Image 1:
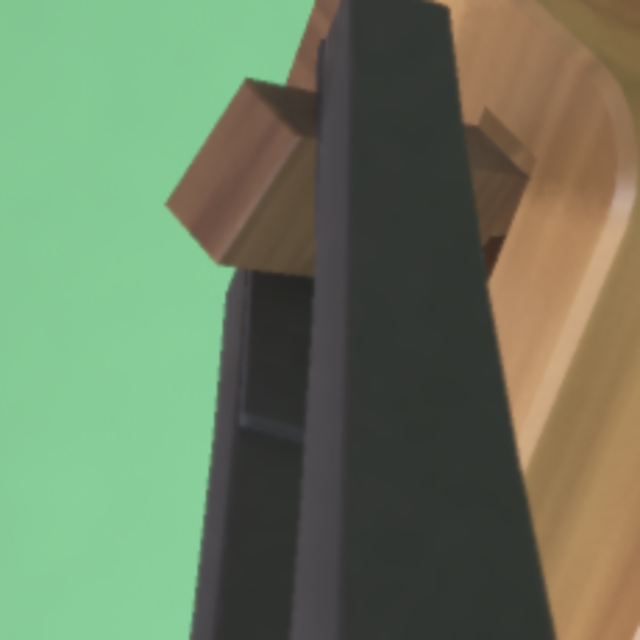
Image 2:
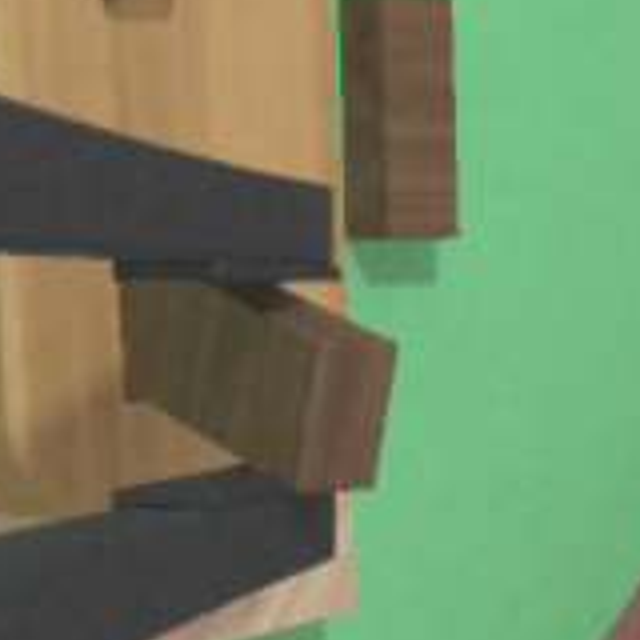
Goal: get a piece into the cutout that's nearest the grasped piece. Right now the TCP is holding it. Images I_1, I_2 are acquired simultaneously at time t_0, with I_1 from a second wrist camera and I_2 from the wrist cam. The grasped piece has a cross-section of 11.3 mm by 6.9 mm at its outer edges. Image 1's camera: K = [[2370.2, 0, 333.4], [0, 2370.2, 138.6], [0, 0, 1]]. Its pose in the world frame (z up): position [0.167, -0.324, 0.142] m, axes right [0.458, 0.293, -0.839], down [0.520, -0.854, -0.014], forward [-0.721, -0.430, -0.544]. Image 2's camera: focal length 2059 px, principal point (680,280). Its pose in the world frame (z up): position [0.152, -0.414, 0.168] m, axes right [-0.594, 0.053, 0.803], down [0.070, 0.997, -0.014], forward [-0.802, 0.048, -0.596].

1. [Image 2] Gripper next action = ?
Swing the piece's rear end 15 deg up in the image and 11 deg away from the camera, pivoting on its tip. Roll it 4 deg counterclockwise, as seen from its rear end. Move the piece 0.8 mm away from the camera. Then guide it straight in.

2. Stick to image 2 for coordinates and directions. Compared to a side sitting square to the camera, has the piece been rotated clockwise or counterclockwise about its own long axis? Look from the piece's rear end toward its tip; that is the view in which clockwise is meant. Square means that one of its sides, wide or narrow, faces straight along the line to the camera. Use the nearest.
Counterclockwise
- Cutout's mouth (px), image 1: (485,198)
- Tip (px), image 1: (465,209)
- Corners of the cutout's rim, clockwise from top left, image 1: (485,105), (537,158), (485,292), (435,236)
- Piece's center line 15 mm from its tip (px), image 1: (346,189)
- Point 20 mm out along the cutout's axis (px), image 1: (268,198)
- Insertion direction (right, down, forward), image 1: [0.84, 0.01, 0.54]
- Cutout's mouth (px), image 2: (158,324)
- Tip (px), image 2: (167,319)
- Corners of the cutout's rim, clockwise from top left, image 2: (115,253), (191,248), (200,392), (124,403)
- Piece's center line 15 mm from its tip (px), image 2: (259,369)
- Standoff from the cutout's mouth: 2.1 mm
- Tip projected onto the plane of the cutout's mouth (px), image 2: (150,319)
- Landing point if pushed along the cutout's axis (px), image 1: (487,209)

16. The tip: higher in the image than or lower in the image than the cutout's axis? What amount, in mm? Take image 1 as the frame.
0.8 mm lower

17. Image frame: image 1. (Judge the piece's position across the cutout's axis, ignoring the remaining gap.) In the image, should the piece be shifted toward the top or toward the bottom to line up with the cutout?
Toward the top
